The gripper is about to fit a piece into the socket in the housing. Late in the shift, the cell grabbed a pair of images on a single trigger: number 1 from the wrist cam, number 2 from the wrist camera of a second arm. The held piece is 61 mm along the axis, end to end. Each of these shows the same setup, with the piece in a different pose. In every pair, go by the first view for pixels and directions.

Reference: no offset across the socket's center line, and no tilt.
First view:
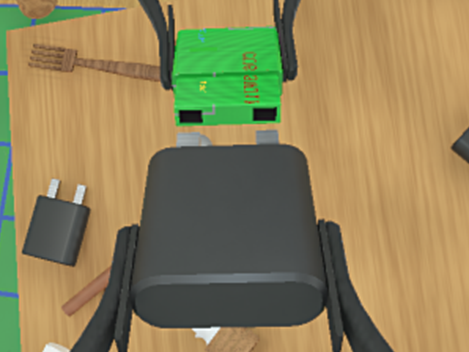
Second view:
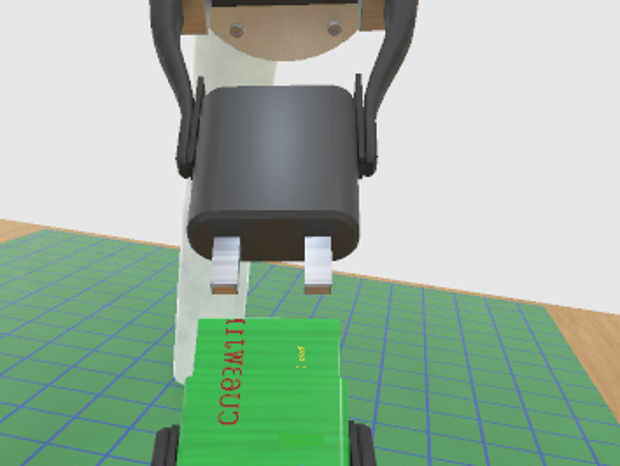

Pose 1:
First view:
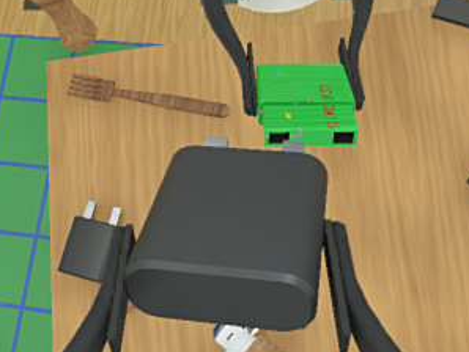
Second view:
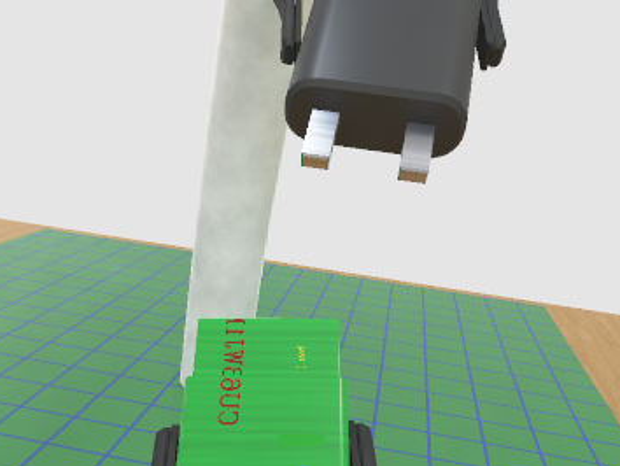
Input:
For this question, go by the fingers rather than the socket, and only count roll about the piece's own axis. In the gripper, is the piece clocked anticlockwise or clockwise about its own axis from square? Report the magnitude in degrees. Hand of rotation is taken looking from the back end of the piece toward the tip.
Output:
0°

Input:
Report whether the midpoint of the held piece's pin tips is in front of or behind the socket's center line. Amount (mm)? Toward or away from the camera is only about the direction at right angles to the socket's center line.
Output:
In front, 20.9 mm

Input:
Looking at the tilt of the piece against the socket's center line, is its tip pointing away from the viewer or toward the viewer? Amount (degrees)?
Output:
Away, 2°
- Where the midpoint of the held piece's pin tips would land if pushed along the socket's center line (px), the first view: (252, 92)
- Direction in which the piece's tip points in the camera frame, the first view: [0.19, -0.65, 0.74]
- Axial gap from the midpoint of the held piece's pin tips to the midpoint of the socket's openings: 30.2 mm

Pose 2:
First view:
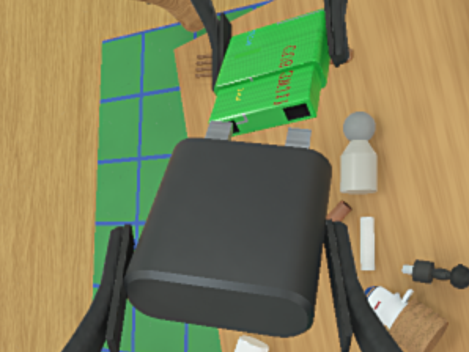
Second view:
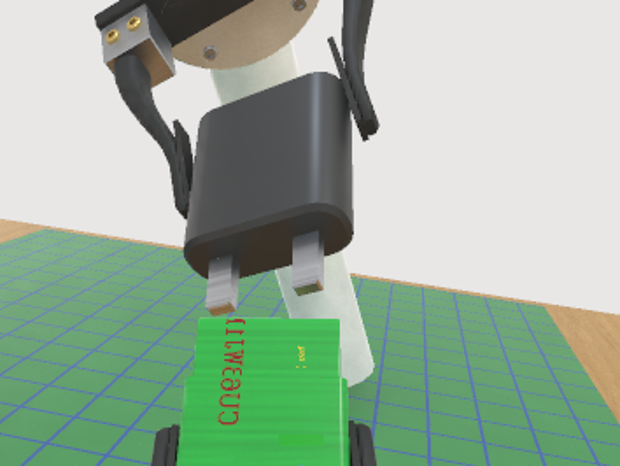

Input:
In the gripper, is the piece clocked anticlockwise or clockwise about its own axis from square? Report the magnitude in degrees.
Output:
0°

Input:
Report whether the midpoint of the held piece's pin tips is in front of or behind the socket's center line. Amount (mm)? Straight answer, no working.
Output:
In front, 2.1 mm

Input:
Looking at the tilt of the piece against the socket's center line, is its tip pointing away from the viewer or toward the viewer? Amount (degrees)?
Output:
0°
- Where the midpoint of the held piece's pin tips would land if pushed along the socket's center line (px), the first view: (263, 115)
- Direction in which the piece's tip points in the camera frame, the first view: [0.21, -0.74, 0.64]
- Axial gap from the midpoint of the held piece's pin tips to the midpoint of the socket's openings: 6.3 mm
